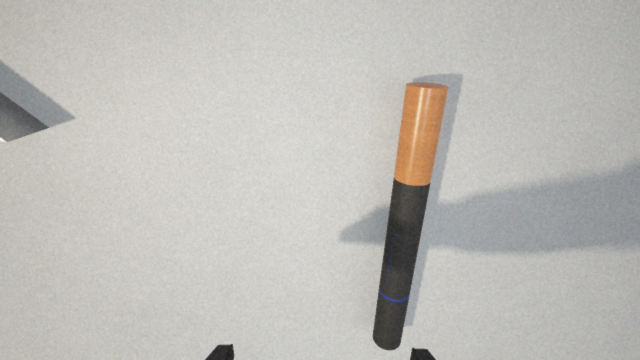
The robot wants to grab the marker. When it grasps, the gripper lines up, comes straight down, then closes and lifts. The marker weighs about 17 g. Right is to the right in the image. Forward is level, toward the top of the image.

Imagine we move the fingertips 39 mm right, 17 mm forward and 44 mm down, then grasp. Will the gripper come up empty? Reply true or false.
true

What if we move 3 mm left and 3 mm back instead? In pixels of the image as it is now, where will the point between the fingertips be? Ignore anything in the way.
[315, 358]

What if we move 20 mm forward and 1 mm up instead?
[322, 312]

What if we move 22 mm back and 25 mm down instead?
[322, 336]

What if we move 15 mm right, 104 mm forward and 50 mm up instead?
[481, 50]
